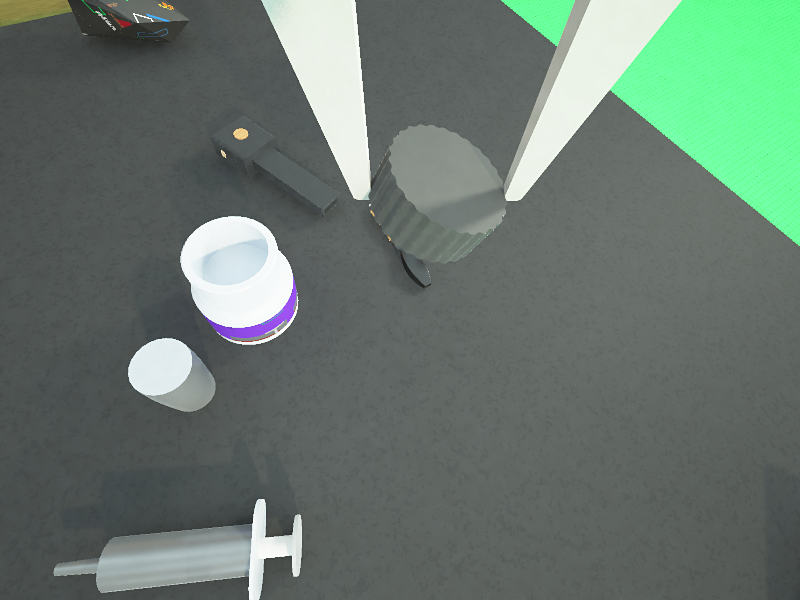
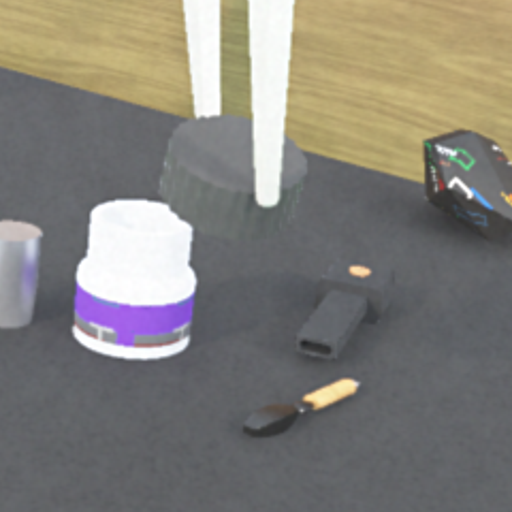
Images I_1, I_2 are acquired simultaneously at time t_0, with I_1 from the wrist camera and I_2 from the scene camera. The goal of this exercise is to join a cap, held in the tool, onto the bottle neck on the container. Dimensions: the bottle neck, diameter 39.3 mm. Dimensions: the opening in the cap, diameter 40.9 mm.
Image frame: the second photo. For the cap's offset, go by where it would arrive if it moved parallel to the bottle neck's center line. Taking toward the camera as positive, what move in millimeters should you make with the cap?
-73 mm

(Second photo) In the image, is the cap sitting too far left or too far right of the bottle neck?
Right

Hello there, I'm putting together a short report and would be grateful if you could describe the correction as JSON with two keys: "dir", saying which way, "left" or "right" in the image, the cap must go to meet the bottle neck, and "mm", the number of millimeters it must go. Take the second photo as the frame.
{"dir": "left", "mm": 29}

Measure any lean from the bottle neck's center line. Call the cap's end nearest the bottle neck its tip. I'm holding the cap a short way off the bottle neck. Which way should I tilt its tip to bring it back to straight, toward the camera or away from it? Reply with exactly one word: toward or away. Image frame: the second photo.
toward

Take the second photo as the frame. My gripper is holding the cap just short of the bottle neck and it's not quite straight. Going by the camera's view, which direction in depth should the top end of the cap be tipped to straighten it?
Away from the camera

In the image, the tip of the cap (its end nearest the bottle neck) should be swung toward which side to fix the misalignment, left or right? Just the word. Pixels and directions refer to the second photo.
right

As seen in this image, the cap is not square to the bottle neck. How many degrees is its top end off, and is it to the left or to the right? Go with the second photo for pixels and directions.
6 degrees, to the right

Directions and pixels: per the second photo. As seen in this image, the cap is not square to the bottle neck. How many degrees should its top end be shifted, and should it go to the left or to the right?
6 degrees, to the left
